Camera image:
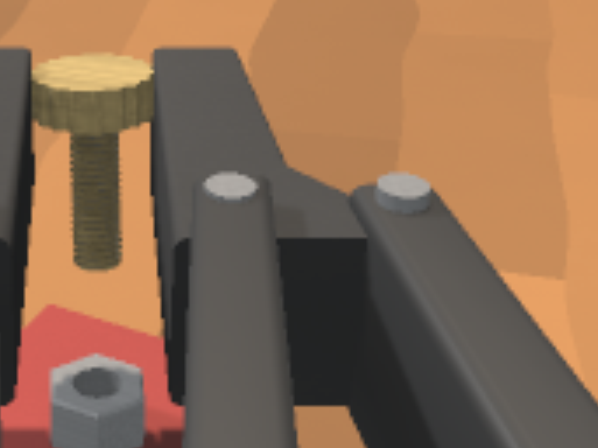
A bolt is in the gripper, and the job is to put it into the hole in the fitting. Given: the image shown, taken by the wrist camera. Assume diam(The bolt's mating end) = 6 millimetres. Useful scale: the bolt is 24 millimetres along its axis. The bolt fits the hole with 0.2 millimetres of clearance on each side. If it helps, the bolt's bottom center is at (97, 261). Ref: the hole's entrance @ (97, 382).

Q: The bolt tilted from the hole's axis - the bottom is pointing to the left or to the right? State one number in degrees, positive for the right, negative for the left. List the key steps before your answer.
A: Bottom at (97, 261)
20 mm back along its center line: (93, 105)
If it were straight, that would be at (98, 111)
The difference has a component of 5.0 px to the left
At about 8.7 px/mm, that's 5.0 / 8.7 = 0.6 mm
Its upper end leans asin(0.6 / 20) = 2° that way, so its bottom points to the right
So: +2

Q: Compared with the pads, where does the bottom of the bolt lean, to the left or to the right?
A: Right

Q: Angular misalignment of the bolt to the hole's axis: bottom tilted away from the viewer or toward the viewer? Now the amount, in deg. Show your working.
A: If it were straight, the bolt would be seen about 59° from end-on
It's seen about 64° from end-on
Its upper end leans 64 - 59 = 5° away from the viewer, so its bottom points toward the viewer
So: Toward, 5 deg
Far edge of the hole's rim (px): (97, 367)
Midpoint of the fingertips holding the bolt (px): (92, 118)
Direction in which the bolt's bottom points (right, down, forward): [0.03, 0.94, 0.35]

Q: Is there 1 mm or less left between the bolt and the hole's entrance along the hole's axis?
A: No
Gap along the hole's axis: 17.4 mm
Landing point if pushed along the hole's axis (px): (97, 379)
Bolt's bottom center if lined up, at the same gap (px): (97, 264)
